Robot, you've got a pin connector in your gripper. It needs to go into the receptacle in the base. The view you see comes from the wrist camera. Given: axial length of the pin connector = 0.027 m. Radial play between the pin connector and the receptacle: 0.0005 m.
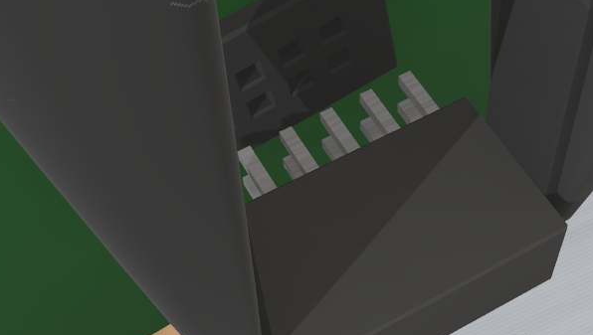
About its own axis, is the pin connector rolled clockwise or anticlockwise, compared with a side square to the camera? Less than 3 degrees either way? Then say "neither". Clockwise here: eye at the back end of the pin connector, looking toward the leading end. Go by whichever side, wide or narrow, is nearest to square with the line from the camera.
clockwise

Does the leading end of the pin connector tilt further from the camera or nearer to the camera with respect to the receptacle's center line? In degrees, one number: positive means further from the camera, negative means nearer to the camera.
-2

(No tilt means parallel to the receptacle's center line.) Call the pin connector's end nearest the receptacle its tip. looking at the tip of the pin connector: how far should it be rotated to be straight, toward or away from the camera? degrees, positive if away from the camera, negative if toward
+2°

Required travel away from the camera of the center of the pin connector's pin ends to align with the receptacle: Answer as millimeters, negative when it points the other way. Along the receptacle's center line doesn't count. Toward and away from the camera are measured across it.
-8

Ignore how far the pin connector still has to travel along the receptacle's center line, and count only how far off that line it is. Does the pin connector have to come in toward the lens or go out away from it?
in

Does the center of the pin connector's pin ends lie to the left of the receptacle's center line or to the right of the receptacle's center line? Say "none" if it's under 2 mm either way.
right

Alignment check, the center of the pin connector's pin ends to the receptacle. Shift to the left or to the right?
left

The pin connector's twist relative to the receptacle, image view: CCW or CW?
CW

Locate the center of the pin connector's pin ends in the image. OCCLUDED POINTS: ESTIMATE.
(307, 137)

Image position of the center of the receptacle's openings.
(235, 102)

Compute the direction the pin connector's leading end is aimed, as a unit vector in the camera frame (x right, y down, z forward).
[-0.51, -0.75, 0.42]

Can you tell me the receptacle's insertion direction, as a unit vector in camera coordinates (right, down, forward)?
[-0.52, -0.72, 0.46]

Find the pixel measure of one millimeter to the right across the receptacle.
9.3

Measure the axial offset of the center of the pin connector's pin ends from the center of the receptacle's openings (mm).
4

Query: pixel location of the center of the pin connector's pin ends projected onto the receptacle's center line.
(250, 124)
